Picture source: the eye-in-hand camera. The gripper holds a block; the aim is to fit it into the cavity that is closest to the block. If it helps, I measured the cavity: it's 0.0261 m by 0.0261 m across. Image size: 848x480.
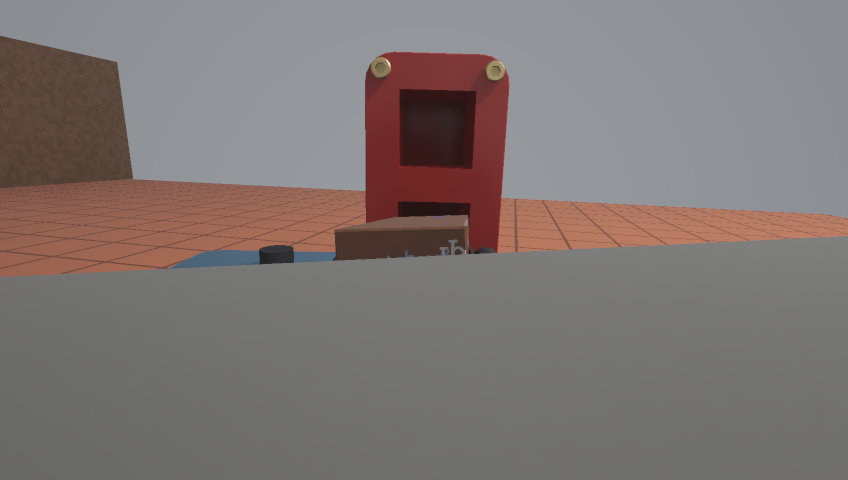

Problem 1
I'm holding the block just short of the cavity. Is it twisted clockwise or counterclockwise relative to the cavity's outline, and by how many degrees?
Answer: Counterclockwise, 4 degrees.
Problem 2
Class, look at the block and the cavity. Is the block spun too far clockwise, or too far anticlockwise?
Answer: anticlockwise
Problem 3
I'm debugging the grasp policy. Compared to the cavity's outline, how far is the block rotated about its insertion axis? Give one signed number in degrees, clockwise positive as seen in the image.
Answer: -4°
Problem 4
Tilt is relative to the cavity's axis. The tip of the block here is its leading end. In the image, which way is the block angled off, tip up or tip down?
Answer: Tip down
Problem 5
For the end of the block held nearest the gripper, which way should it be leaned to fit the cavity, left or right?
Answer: right
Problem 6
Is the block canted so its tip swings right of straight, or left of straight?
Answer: Right
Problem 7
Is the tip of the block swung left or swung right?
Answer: It's swung right.
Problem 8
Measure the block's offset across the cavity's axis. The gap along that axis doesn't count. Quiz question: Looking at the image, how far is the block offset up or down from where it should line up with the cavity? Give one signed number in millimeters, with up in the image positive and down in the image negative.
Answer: -1 mm
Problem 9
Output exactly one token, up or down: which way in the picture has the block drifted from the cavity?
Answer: down
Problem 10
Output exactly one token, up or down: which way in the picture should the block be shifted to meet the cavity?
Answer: up
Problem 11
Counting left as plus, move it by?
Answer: -1 mm
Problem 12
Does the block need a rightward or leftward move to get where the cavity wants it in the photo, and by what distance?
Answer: Rightward, 1 mm
